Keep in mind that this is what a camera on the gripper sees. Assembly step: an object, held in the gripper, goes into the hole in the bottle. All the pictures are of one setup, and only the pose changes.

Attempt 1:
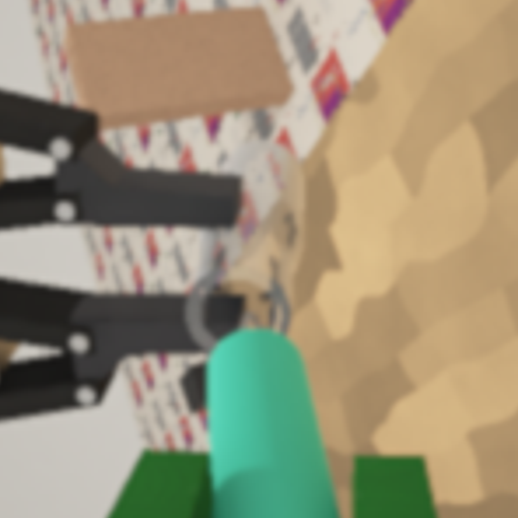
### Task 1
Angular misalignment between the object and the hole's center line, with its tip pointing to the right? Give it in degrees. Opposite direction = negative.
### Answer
-6.2
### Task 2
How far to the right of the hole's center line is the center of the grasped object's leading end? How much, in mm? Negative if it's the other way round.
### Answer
3
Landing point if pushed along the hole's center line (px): (251, 307)

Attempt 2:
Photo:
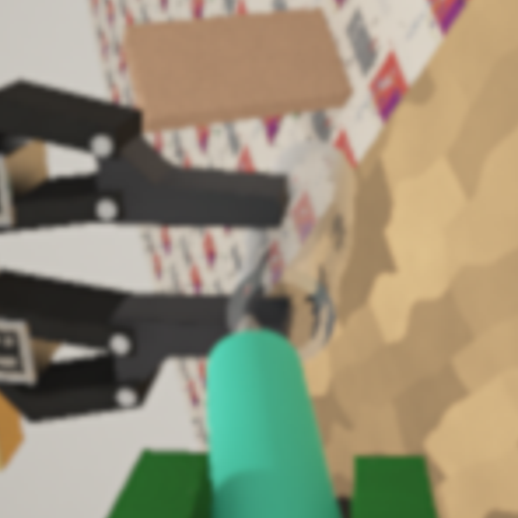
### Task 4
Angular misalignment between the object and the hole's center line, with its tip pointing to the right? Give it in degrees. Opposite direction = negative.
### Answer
-10.0
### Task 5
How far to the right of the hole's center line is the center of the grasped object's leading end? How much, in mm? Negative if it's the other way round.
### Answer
-7
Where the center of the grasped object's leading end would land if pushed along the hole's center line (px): (247, 318)

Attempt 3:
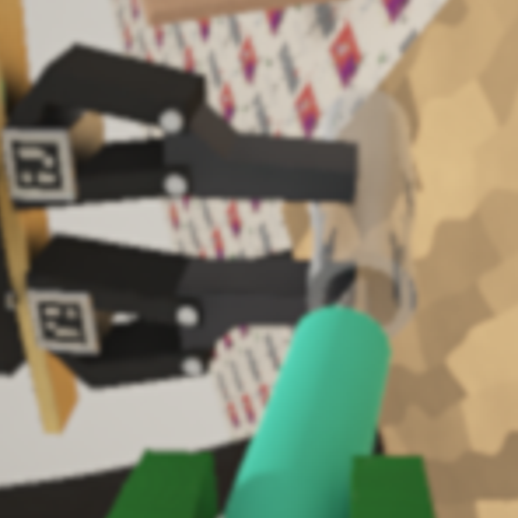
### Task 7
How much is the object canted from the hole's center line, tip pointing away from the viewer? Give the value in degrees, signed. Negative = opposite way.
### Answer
0.1
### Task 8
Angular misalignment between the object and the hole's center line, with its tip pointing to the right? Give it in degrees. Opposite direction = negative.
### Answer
7.8
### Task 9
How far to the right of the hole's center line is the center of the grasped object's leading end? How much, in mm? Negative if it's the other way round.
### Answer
0
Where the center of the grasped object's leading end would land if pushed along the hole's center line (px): (361, 280)

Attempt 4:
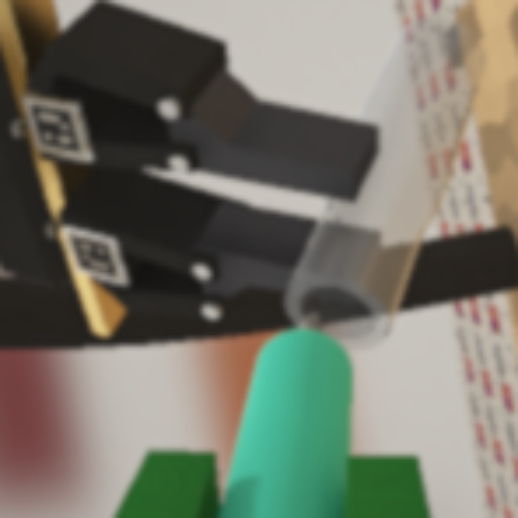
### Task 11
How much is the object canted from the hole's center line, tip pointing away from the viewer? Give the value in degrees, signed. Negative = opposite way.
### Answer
27.7
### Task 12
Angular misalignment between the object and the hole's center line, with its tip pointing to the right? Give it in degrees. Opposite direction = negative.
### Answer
-6.6
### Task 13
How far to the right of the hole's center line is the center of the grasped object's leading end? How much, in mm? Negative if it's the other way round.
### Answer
-4
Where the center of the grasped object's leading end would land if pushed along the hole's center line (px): (313, 315)

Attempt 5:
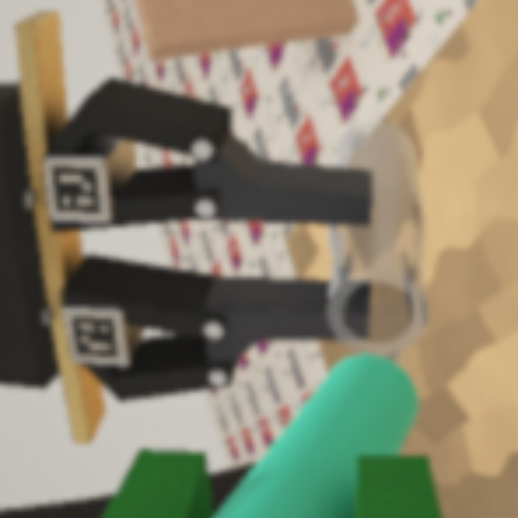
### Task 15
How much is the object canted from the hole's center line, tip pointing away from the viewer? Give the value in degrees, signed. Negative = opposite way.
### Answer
12.2
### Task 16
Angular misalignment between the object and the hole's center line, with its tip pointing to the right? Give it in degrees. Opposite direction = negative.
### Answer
13.4
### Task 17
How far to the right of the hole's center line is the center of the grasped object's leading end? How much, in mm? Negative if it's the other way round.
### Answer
4
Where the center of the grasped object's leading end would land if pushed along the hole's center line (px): (395, 312)

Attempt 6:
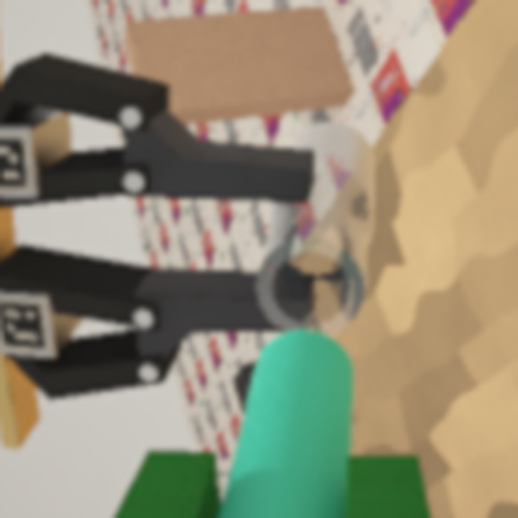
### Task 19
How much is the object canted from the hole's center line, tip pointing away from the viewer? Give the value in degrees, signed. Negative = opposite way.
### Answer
0.0
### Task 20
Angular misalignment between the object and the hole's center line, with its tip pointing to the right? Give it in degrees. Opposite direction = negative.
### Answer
0.0
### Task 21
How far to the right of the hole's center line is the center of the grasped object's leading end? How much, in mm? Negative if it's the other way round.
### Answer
1
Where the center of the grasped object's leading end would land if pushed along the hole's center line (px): (313, 314)

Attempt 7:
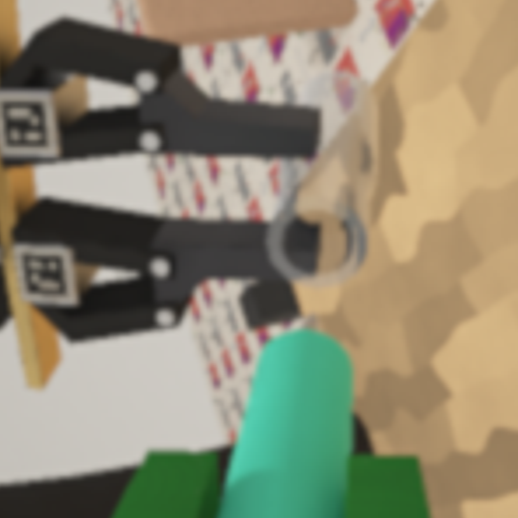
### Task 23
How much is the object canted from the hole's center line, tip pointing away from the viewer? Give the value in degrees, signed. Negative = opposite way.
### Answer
5.3
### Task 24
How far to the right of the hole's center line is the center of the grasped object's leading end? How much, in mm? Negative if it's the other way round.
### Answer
1
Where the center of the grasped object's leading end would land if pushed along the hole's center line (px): (318, 276)

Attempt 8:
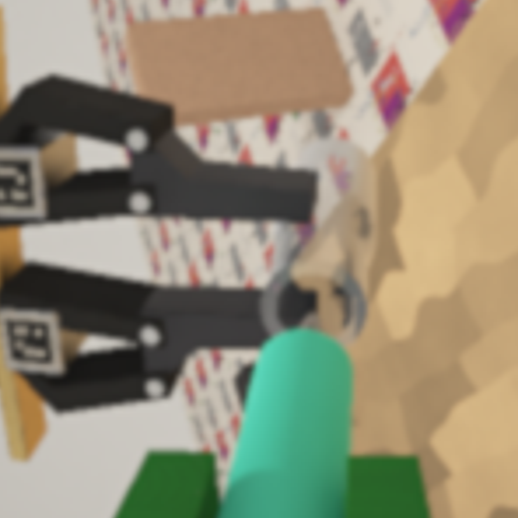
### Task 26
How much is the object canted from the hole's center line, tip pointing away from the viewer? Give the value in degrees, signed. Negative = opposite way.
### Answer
0.0
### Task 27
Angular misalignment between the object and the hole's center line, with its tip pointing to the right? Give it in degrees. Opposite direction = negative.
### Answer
0.0
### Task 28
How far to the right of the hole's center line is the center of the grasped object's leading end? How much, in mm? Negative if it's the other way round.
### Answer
0
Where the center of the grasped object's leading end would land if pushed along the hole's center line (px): (313, 309)
